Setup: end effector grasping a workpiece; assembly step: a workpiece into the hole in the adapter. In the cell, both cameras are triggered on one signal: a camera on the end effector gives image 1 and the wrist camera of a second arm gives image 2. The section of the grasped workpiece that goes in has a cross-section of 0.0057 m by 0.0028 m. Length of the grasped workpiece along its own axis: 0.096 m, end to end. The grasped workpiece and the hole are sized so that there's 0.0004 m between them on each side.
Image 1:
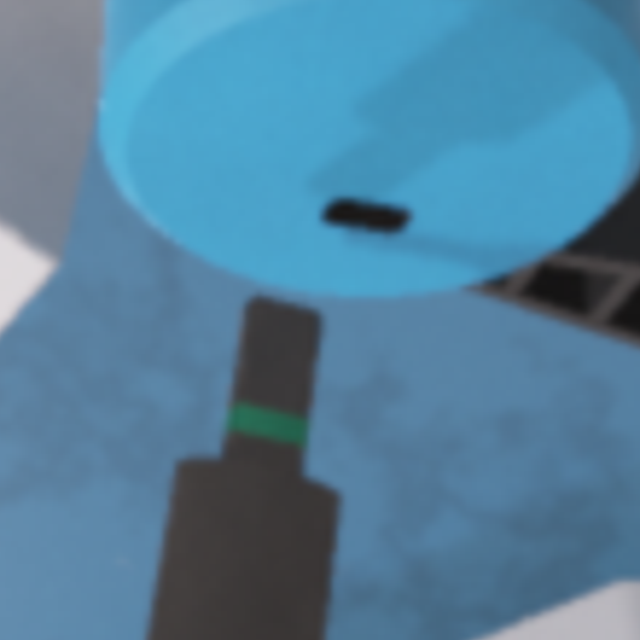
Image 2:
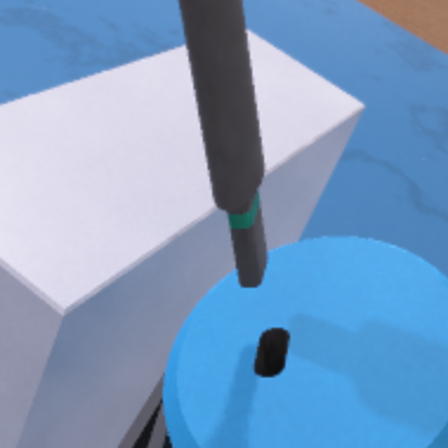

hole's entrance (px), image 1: (366, 216)
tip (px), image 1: (283, 310)
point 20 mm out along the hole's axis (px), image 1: (374, 464)
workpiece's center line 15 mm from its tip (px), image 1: (256, 502)
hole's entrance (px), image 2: (272, 351)
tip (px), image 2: (254, 271)
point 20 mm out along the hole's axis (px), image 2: (252, 231)
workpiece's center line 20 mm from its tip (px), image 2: (231, 129)
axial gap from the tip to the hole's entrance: 7.5 mm
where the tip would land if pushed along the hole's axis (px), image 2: (260, 312)
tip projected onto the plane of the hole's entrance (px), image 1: (283, 222)
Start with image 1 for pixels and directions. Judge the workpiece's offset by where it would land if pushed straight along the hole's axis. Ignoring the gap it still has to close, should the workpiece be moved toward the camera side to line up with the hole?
Yes
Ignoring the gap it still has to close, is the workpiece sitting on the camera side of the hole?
No
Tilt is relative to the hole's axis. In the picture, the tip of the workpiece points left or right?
right
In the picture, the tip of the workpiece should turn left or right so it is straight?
left
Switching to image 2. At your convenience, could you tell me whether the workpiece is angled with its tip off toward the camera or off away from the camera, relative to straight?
Toward
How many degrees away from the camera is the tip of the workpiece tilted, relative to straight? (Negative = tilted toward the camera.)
-7°
